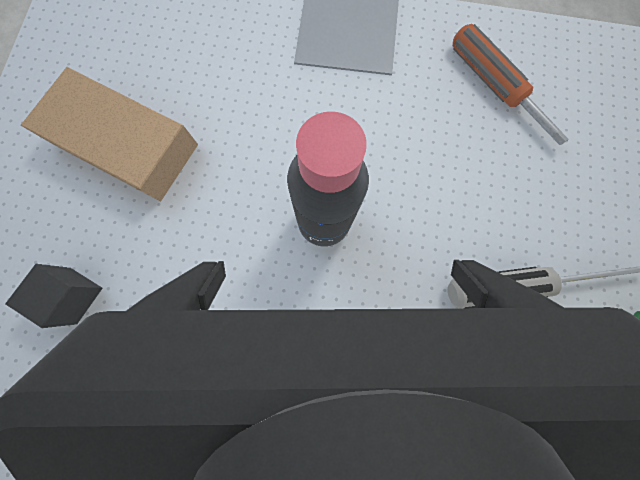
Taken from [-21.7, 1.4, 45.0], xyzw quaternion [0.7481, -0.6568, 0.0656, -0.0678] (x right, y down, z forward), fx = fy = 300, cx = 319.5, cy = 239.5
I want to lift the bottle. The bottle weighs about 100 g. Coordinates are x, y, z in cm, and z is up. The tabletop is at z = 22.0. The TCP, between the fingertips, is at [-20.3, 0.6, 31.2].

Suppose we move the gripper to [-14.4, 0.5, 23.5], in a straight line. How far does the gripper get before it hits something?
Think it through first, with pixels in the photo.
Path of the gripper's tip: [338, 267] to [342, 199]
Height above the table: 9.2 cm to 1.5 cm
After 7.7 cm, the body of the gripper hits the bottle at [331, 205].
Answer: About 7.7 cm

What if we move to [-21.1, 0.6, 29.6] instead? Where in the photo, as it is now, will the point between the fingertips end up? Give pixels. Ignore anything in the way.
[333, 286]

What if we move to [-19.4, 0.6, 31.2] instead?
[340, 249]
